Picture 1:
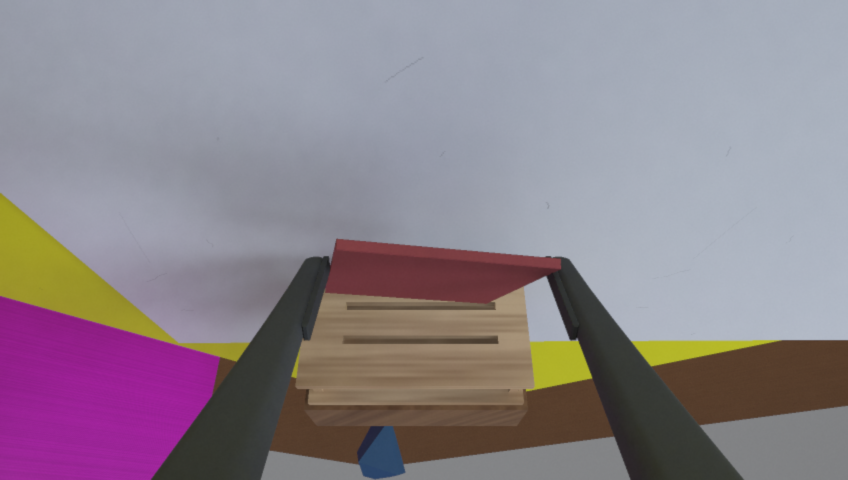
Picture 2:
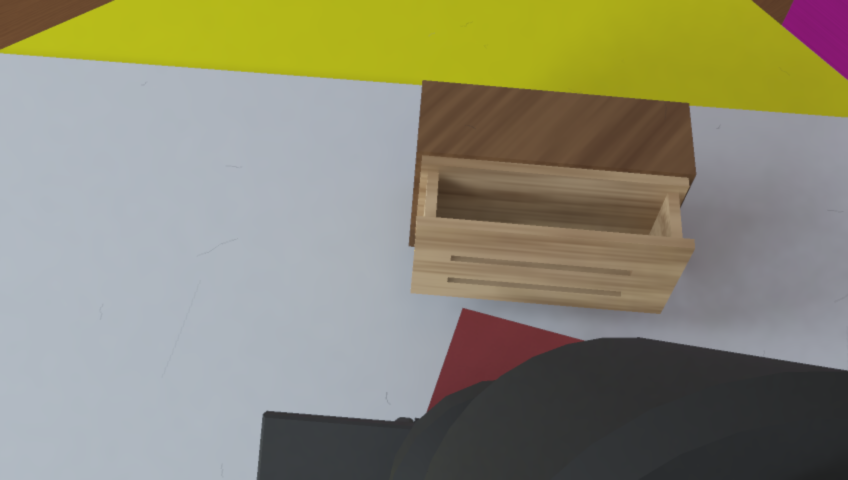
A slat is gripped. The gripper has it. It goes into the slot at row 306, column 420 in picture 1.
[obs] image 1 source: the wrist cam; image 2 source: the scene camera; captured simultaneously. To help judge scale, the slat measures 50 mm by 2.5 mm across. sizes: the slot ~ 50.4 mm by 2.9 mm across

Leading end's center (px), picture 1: (408, 294)
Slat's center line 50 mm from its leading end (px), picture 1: (452, 255)
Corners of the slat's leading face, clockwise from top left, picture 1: (325, 284), (486, 296), (486, 303), (325, 293)
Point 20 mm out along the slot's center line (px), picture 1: (420, 279)
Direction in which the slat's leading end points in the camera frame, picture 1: [-0.22, 0.27, 0.94]
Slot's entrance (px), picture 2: (534, 287)
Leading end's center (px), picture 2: (549, 333)
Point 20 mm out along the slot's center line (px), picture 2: (534, 349)
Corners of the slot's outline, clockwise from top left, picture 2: (447, 277), (623, 291), (621, 296), (447, 282)
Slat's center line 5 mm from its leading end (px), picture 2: (546, 346)
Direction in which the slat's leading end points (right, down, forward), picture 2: [0.26, -0.63, 0.73]
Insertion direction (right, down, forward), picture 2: [0.06, -0.84, 0.54]
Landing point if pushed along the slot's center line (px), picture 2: (549, 281)
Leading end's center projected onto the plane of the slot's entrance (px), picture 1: (409, 316)
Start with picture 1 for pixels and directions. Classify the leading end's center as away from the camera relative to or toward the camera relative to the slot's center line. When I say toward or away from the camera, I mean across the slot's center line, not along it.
Toward
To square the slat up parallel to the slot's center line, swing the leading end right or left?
Right
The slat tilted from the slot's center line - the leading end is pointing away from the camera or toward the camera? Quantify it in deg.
Away, 15.8 deg
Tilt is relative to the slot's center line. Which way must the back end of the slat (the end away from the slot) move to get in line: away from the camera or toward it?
Away from the camera
